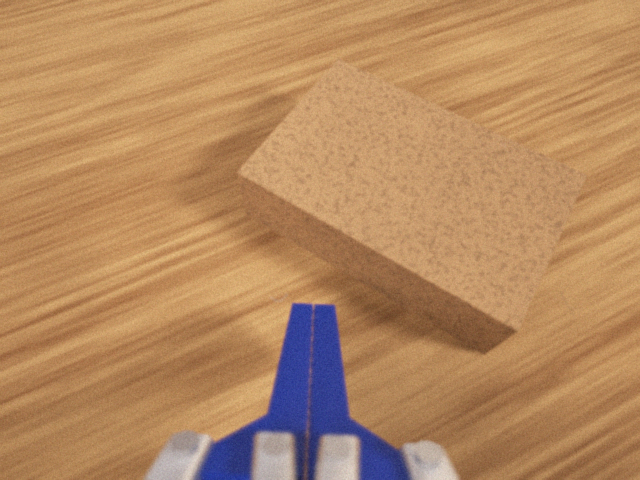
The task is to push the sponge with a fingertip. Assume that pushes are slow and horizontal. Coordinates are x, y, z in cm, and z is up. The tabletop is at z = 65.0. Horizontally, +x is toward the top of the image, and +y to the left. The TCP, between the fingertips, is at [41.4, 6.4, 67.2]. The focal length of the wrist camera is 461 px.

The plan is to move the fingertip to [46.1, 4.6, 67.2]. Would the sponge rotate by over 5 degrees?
Yes.

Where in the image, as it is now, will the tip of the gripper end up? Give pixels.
[369, 191]

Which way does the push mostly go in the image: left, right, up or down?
up

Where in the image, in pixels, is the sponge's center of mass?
[406, 196]

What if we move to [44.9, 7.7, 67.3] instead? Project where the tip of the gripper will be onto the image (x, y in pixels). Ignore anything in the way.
[272, 221]
